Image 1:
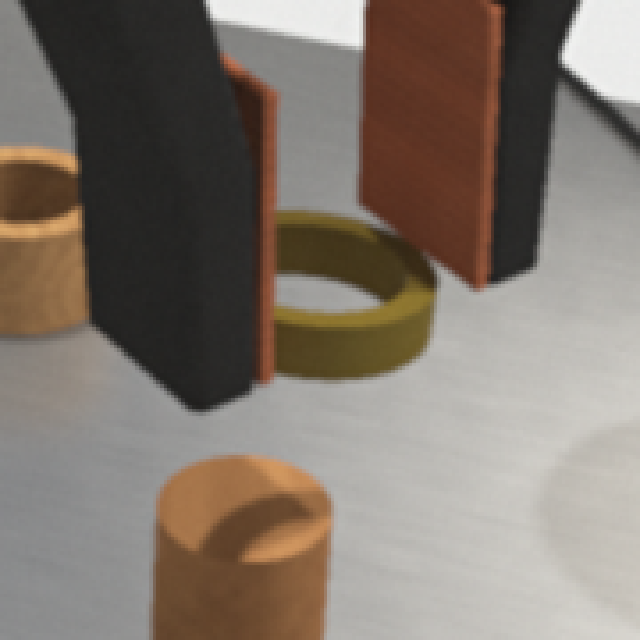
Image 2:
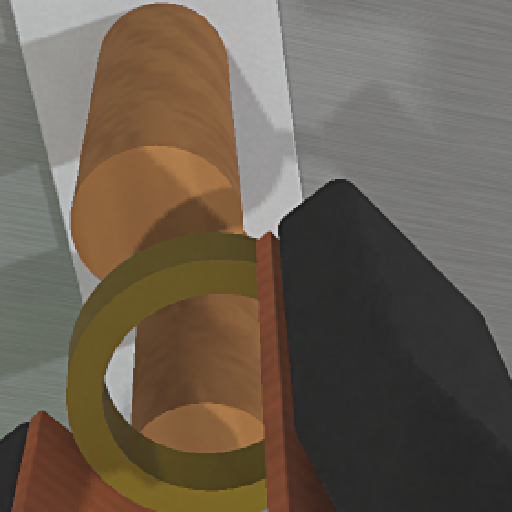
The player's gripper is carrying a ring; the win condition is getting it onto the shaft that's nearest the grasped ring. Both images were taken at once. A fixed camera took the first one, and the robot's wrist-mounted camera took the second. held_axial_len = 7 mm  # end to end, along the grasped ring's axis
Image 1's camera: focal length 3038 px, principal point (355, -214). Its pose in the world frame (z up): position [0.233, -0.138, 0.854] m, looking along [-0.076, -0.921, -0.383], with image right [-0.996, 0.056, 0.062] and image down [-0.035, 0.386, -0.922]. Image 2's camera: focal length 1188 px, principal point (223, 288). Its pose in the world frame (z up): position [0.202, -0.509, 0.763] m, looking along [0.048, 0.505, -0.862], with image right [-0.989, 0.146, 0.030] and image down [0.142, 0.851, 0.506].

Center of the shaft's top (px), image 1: (244, 507)
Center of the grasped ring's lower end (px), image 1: (306, 320)
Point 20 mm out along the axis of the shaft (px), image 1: (253, 366)
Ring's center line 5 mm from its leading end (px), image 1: (311, 281)
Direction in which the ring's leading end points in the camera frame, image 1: [-0.12, 0.95, 0.30]
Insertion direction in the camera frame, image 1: [-0.06, 0.92, 0.38]
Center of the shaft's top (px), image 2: (157, 225)
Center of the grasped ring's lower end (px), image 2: (211, 362)
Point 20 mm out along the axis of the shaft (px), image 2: (153, 310)
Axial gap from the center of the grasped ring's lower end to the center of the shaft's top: 28.1 mm
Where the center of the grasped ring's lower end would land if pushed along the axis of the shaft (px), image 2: (206, 235)
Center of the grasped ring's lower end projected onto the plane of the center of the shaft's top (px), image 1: (293, 519)
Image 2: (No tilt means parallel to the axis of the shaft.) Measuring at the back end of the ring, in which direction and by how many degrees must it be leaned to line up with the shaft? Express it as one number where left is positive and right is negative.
+3°
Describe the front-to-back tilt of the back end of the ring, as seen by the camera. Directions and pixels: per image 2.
Leaning toward the camera
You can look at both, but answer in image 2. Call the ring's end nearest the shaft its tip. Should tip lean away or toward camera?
toward
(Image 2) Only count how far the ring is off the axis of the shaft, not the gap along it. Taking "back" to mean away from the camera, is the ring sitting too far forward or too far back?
too far back
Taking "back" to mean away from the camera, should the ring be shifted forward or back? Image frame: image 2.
forward
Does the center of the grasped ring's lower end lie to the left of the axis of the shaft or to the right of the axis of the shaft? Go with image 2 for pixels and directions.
Right
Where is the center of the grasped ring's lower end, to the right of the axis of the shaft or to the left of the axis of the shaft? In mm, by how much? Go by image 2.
6.1 mm right
